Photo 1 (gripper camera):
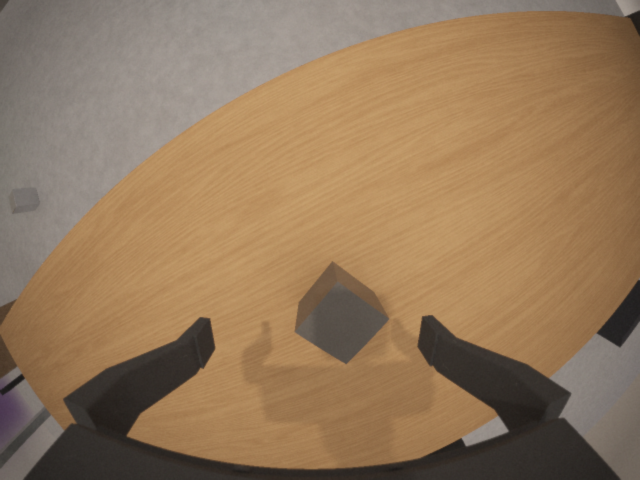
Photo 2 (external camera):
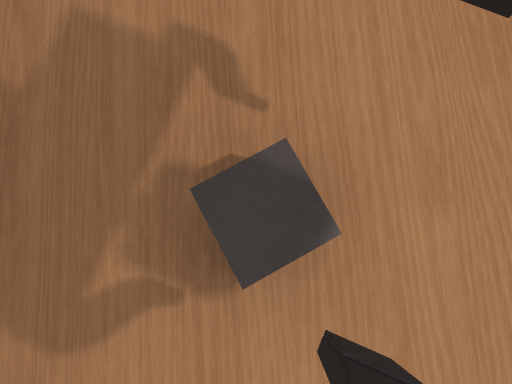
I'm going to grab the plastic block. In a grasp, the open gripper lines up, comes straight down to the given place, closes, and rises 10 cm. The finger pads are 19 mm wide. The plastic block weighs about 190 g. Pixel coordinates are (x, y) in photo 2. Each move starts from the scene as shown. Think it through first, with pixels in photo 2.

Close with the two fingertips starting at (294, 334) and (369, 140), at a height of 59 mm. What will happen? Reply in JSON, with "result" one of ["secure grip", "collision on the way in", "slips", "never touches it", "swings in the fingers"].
Way in: clear.
The fingers overlap it by 5 mm from their tips.
They meet a corner or a slope.
That's too steep for friction to hold.
Answer: {"result": "slips"}

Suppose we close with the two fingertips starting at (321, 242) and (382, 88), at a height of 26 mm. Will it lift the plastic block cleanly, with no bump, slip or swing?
Way in: a finger hits the plastic block at (318, 233).
Answer: No.
